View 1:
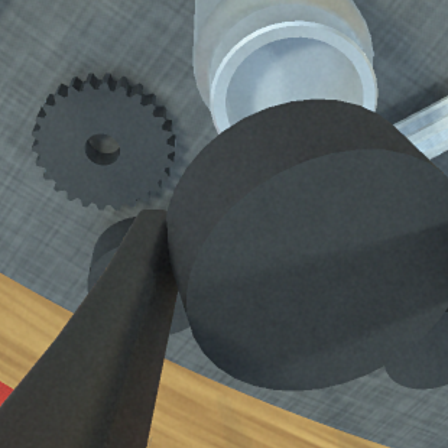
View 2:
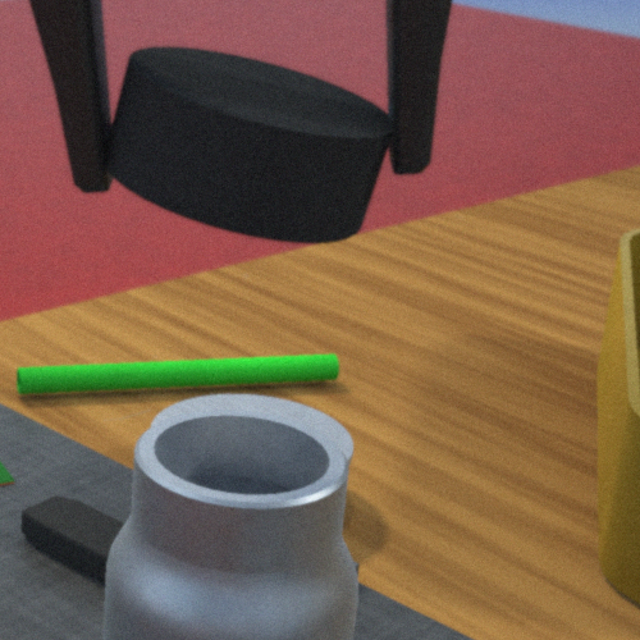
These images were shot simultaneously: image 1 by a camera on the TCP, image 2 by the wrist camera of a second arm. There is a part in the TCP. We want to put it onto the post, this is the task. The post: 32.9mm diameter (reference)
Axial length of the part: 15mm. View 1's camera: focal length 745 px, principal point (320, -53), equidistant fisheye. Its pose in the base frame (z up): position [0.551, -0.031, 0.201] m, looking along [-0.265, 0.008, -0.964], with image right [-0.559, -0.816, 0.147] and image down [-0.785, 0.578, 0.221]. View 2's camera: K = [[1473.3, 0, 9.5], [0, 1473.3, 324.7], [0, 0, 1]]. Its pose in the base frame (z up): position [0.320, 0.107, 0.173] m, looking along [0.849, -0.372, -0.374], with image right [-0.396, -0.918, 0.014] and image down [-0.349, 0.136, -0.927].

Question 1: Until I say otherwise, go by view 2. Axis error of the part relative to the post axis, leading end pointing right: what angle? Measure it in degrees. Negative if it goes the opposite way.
-12
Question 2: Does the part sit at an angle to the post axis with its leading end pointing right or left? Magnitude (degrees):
Left, 12°
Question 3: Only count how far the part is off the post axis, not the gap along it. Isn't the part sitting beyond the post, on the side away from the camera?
Yes
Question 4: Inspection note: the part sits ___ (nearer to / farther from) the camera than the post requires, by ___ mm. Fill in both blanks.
Farther from, 0.8 mm
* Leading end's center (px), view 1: (298, 220)
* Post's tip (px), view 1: (295, 102)
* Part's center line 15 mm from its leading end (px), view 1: (336, 281)
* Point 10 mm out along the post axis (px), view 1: (301, 125)
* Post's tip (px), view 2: (241, 452)
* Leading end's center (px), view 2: (231, 190)
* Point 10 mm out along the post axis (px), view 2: (245, 394)
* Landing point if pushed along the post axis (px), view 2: (212, 448)
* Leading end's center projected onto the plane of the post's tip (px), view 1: (272, 100)
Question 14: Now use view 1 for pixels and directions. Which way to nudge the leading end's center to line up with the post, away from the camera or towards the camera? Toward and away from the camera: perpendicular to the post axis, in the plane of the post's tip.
Away
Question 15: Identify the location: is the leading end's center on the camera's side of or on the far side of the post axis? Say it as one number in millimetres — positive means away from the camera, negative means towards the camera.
-1.5
